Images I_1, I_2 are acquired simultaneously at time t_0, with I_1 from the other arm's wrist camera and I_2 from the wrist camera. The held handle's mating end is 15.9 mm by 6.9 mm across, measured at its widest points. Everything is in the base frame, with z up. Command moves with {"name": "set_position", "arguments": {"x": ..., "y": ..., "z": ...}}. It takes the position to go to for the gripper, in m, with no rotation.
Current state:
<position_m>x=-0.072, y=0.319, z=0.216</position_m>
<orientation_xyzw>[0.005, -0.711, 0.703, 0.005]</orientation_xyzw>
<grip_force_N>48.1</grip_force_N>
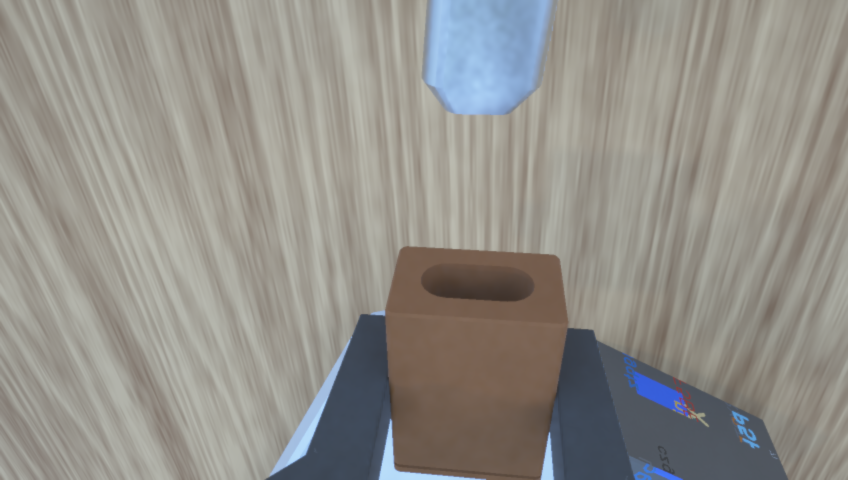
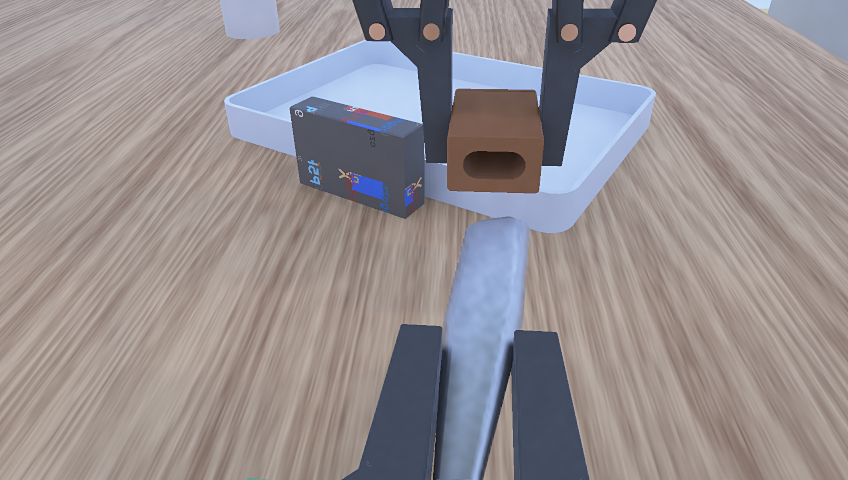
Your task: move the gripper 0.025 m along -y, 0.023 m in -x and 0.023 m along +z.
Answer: {"name": "set_position", "arguments": {"x": -0.095, "y": 0.294, "z": 0.239}}
